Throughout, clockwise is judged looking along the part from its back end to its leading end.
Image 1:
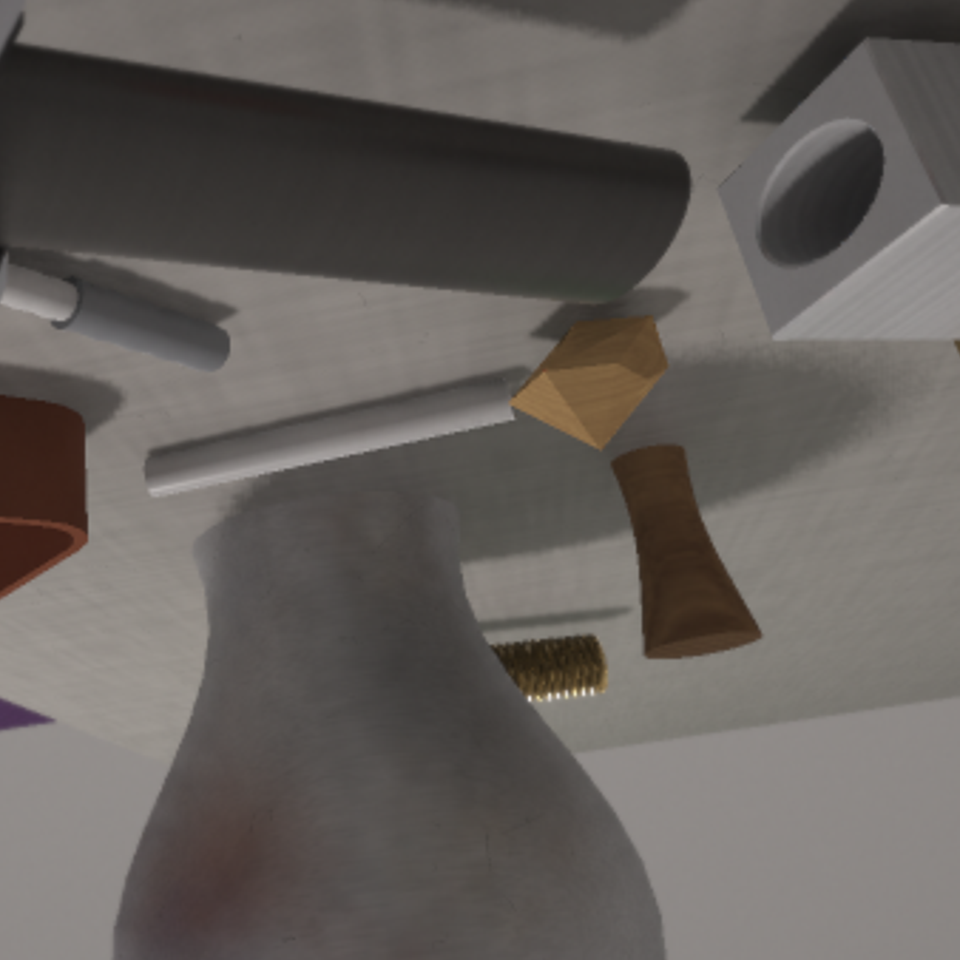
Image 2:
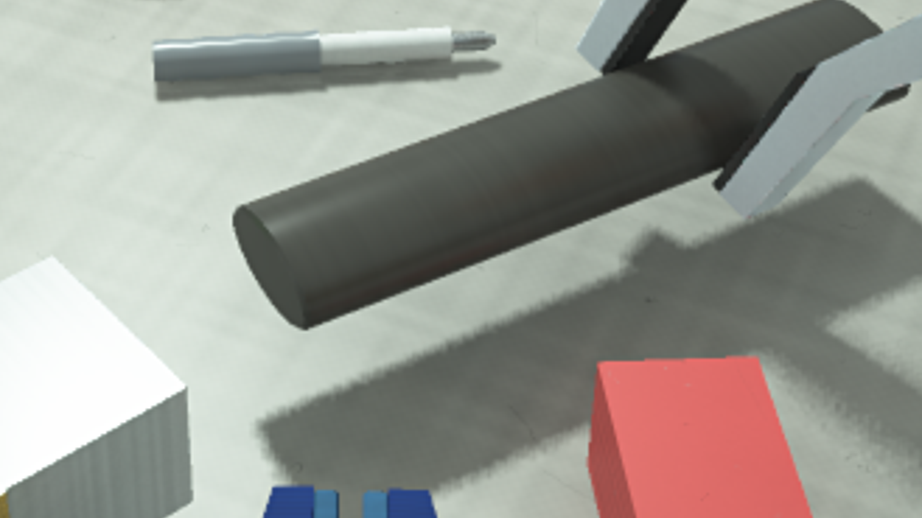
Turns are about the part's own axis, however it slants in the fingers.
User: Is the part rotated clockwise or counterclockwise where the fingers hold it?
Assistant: Clockwise

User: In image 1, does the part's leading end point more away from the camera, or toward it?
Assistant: Away

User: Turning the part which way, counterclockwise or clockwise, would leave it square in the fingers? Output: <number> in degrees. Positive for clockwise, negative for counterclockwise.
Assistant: -11
